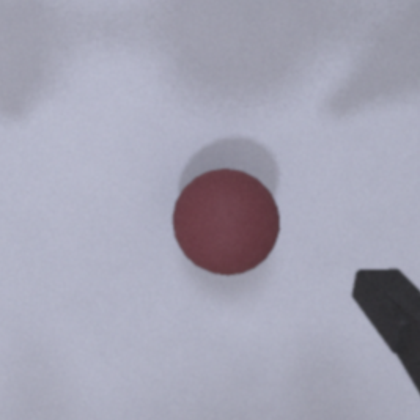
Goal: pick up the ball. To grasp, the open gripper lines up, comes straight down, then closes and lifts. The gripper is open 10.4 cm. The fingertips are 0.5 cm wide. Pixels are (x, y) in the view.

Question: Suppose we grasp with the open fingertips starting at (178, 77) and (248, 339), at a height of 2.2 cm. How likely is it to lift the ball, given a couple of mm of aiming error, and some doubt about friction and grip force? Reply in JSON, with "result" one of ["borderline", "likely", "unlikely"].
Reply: {"result": "borderline"}
